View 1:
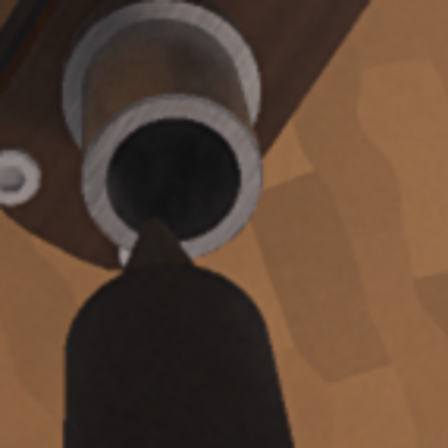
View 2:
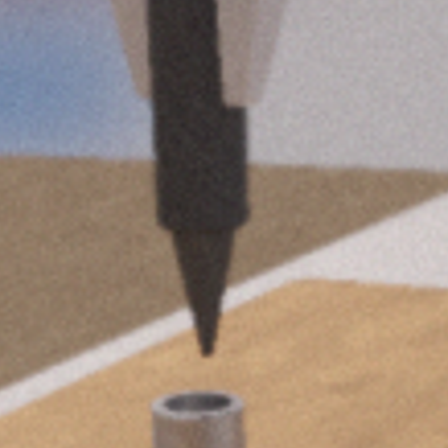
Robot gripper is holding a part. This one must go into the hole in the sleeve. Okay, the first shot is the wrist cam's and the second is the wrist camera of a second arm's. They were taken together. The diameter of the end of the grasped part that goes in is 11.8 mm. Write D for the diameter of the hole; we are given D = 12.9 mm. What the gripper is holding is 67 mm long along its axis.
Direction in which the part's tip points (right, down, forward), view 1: [-0.05, -0.35, 0.93]
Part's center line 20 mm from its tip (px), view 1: (165, 334)
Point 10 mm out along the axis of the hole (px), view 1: (179, 224)
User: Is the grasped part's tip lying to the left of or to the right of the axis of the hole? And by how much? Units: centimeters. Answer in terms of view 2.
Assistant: 0.21 cm right
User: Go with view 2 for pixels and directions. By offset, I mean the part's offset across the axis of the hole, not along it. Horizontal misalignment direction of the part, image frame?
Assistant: right
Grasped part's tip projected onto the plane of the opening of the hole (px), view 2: (209, 404)
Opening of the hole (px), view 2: (197, 402)
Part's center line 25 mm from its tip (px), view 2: (202, 212)
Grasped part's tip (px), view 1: (154, 230)
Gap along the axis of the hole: 0.90 cm
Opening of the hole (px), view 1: (173, 180)
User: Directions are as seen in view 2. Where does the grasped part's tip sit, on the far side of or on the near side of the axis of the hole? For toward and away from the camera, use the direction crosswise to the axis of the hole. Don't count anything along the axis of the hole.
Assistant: Near side
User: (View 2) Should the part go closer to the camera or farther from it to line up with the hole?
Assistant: Farther
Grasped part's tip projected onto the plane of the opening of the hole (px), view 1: (150, 190)
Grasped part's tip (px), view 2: (207, 355)
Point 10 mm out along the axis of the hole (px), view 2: (195, 348)
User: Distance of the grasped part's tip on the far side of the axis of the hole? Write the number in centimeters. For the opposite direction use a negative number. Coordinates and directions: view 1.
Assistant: 0.07
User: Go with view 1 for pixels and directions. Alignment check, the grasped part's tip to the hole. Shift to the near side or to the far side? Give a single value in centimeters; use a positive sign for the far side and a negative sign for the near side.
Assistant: -0.07
